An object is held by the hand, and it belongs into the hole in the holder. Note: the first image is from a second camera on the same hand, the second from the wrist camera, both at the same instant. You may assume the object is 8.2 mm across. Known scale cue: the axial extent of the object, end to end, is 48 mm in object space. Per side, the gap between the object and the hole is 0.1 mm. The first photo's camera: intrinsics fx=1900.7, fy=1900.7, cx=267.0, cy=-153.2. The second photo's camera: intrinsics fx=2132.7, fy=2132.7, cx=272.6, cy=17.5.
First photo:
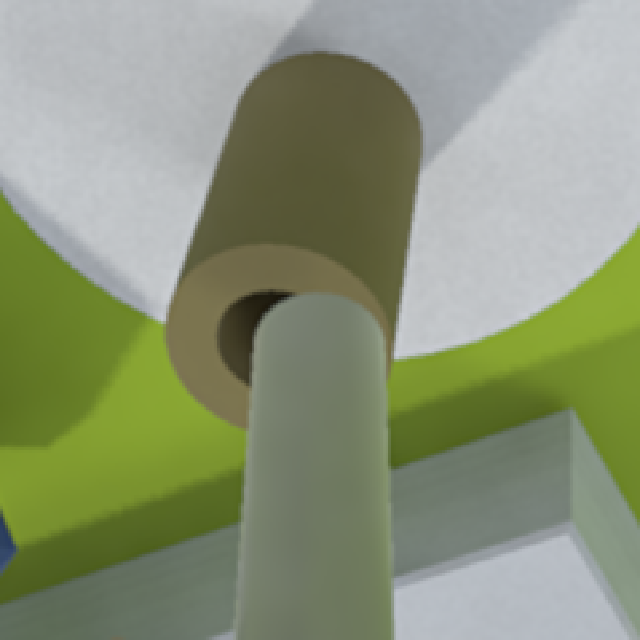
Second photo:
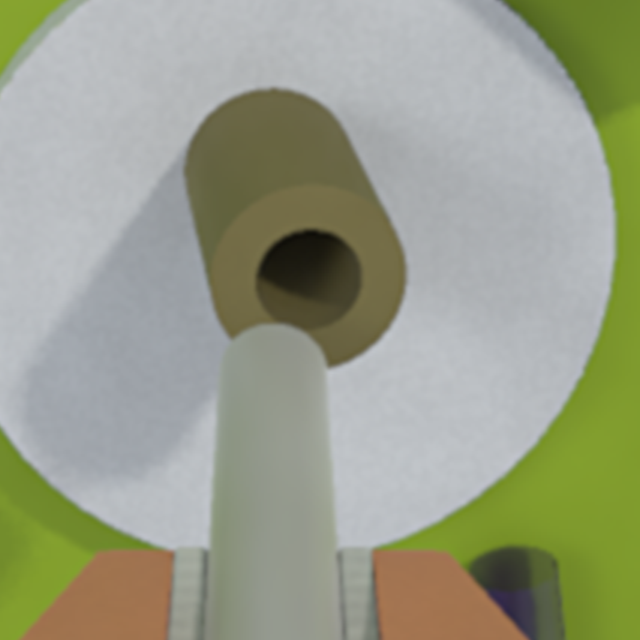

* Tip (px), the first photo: (319, 347)
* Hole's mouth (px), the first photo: (277, 343)
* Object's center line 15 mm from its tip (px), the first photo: (316, 510)
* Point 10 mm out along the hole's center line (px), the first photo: (254, 438)
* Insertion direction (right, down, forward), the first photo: [0.15, -0.36, 0.92]
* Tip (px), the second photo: (273, 374)
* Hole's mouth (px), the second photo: (309, 279)
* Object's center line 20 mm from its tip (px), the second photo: (273, 497)
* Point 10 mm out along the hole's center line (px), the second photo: (326, 328)
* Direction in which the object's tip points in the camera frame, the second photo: [0.00, -0.25, 0.97]
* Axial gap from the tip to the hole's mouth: 6.7 mm
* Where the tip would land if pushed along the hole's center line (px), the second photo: (263, 340)
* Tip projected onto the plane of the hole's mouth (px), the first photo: (332, 286)

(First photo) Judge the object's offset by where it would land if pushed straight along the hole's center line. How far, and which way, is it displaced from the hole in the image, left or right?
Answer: 2.7 mm right

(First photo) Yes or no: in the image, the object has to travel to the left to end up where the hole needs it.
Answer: Yes

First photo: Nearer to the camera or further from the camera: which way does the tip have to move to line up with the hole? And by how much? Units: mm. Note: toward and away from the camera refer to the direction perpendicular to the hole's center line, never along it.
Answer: 5.4 mm further

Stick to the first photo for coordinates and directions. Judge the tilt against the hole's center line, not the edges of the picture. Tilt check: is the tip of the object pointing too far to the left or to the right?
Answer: left

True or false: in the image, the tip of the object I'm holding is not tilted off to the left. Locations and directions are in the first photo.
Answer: False
